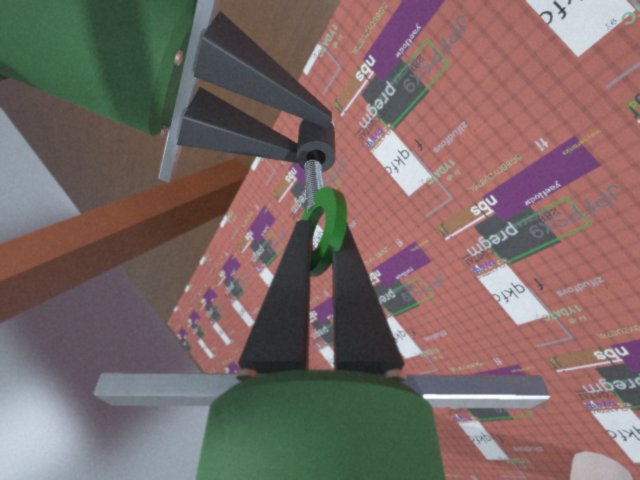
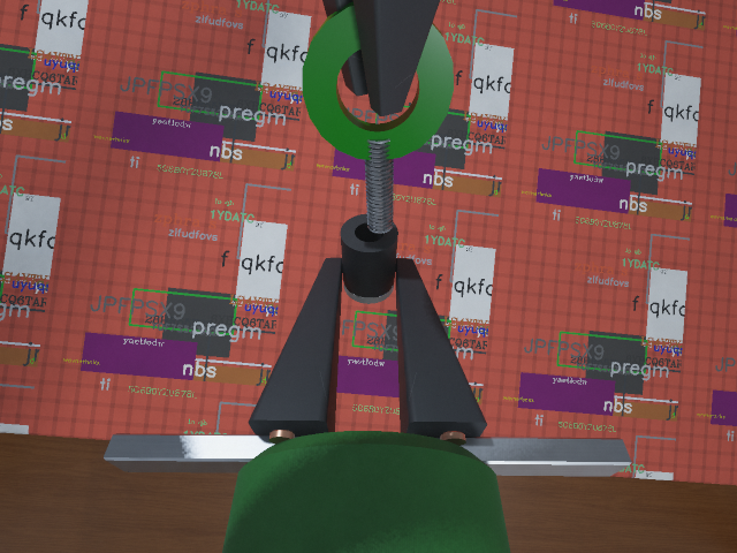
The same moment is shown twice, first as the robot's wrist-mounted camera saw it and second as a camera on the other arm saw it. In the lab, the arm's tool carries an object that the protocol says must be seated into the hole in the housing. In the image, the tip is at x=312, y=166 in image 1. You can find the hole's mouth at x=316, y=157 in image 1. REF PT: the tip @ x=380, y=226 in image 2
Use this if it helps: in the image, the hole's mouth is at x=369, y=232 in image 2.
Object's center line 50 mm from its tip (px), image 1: x=320, y=250
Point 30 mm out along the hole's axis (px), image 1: x=315, y=203
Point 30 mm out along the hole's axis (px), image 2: x=370, y=143
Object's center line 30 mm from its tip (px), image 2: x=378, y=131
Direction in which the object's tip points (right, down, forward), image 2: [0.04, 0.72, 0.70]
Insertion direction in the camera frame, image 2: [0.00, 0.67, 0.74]
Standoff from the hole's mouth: 2.4 mm
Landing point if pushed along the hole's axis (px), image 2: x=380, y=232
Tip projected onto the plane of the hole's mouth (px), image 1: x=312, y=163
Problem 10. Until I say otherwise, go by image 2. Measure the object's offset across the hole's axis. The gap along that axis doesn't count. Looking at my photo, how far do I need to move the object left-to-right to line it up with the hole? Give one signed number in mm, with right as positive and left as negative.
-3.3 mm
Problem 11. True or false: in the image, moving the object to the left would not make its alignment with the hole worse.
True
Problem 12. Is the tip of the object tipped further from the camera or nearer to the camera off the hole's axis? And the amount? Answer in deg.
Nearer, 4°
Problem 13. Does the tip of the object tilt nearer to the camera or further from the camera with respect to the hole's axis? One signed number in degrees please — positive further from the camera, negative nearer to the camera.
-4
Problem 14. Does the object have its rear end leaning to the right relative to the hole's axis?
No
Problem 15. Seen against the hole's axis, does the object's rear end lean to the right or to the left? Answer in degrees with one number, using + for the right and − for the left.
-2
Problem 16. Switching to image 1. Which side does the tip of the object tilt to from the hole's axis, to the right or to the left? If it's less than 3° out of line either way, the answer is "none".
Left
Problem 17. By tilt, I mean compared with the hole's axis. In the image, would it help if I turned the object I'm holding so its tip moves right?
Yes
